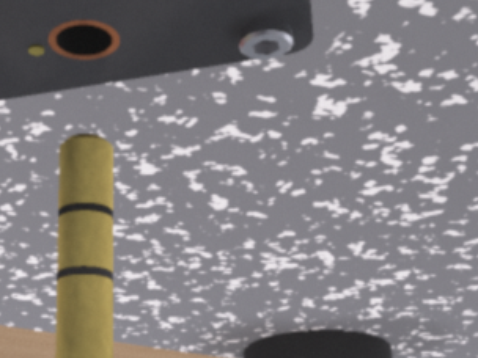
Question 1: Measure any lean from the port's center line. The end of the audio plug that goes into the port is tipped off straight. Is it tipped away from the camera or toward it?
toward
